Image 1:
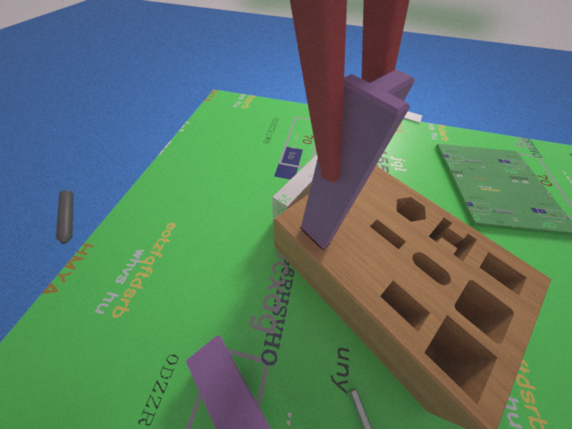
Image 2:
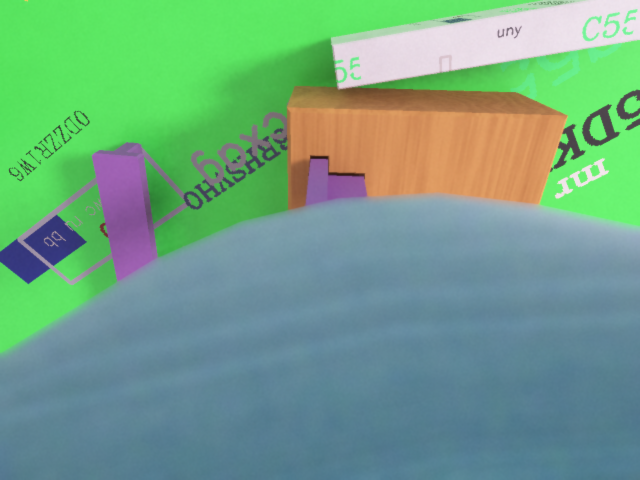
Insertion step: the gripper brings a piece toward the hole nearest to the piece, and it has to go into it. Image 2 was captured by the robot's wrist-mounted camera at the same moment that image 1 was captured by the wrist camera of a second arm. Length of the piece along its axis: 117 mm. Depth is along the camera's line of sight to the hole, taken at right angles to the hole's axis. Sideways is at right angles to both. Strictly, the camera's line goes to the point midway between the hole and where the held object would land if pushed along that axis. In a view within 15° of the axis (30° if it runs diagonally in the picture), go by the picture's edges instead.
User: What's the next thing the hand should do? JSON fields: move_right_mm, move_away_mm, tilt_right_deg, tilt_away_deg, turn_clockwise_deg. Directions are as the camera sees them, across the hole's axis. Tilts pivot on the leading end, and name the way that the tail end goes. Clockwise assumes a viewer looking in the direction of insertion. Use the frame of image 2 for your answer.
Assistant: {"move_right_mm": 0.0, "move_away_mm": -0.2, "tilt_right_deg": 1, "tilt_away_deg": -2, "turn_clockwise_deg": 0}
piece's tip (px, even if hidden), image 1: [322, 229]
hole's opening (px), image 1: [321, 229]
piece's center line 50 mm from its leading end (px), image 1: [338, 193]
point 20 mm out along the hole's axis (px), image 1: [326, 217]
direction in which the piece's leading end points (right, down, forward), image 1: [-0.05, 0.52, 0.85]
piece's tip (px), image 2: [336, 183]
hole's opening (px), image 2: [336, 182]
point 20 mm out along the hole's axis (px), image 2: [337, 199]
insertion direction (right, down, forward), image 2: [0.01, -0.50, 0.87]
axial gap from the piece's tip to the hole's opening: 1 mm
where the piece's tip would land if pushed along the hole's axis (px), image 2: [336, 183]
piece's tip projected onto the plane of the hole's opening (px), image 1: [322, 229]
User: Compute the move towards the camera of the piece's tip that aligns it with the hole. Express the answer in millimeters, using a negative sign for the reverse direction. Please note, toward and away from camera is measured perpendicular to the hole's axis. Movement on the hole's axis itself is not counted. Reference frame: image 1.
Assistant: 0
